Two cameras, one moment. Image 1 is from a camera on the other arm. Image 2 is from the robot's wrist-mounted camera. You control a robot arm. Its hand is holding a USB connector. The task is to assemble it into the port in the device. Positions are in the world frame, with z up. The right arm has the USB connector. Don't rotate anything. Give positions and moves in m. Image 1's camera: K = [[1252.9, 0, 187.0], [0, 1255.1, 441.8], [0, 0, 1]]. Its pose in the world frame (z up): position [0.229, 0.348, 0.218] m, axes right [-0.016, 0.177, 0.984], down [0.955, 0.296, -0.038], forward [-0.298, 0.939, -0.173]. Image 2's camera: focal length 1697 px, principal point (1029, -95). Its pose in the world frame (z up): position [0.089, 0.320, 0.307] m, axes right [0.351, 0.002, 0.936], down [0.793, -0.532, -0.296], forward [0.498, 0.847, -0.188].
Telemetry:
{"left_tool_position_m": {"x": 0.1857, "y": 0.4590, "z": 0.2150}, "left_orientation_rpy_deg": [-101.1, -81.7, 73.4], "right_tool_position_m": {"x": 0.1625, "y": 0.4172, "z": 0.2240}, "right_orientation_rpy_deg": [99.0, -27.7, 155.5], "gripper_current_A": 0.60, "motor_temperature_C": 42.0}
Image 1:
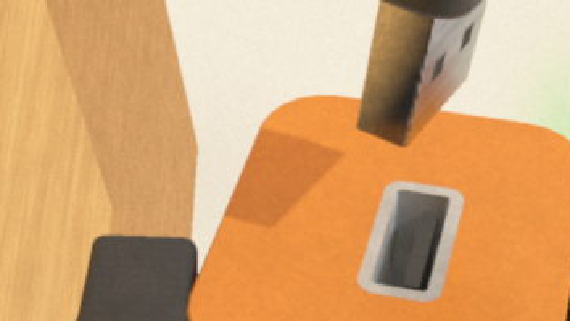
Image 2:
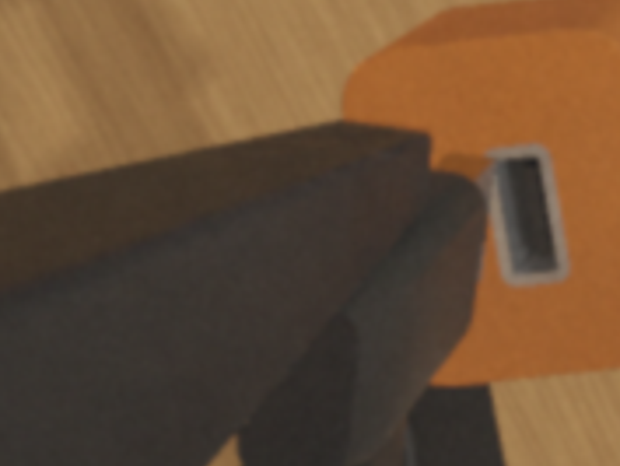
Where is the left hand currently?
{"x": 0.1857, "y": 0.4590, "z": 0.2150}

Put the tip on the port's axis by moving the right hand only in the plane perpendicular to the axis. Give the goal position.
{"x": 0.1665, "y": 0.4157, "z": 0.2249}

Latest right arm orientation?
[99.0, -27.7, 155.5]
